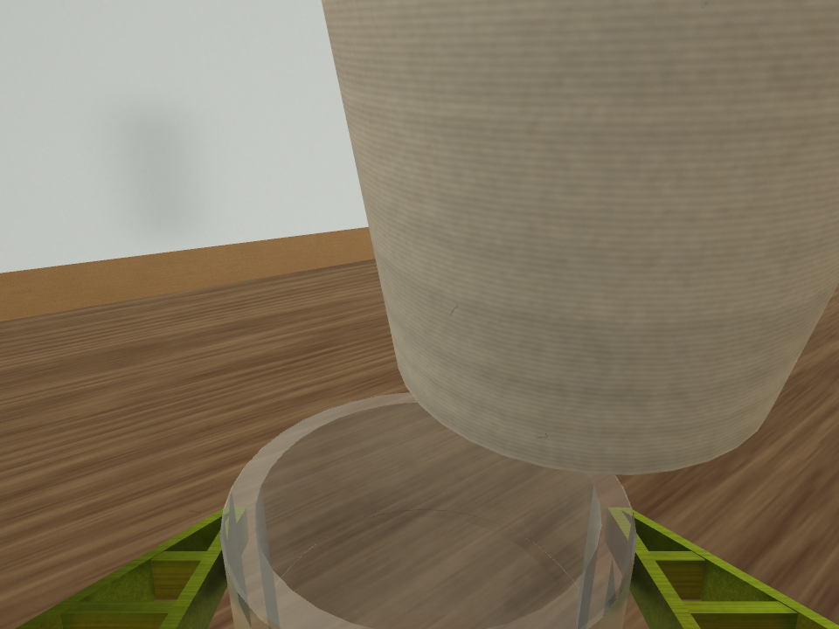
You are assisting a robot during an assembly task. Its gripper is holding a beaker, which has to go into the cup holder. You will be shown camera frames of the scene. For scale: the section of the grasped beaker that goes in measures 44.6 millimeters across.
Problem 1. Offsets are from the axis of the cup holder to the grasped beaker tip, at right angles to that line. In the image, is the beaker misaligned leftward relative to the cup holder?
No
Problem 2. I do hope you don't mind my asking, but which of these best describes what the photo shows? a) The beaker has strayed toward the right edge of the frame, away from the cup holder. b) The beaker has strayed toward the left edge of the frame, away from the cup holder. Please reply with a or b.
a
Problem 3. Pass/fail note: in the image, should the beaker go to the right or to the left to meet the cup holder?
To the left
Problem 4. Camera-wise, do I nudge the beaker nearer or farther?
farther
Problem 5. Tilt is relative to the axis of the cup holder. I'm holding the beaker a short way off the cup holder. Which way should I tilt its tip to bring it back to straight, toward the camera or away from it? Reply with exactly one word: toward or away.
toward
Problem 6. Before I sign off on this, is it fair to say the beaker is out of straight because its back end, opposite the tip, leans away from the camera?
No
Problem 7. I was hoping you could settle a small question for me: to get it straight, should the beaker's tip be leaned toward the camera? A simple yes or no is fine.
Yes
